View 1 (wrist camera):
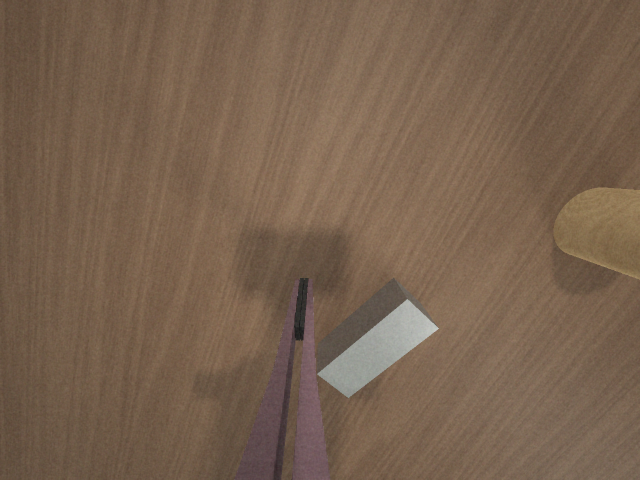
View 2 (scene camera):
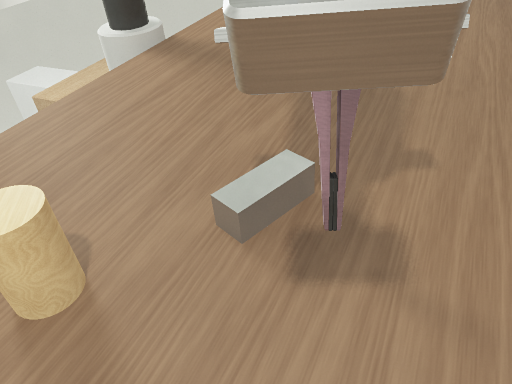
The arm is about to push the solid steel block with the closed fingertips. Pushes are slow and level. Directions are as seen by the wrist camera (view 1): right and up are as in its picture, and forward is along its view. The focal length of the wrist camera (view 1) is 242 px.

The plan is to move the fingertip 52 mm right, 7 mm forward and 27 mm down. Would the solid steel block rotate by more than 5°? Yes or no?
Yes

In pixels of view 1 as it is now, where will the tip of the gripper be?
(397, 329)

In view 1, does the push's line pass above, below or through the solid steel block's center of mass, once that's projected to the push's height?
Above it

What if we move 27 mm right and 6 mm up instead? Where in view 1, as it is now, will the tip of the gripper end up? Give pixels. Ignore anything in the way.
(355, 274)

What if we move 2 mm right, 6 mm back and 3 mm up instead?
(308, 281)

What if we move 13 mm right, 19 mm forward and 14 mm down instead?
(327, 301)

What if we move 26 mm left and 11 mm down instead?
(256, 305)

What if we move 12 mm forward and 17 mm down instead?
(305, 309)
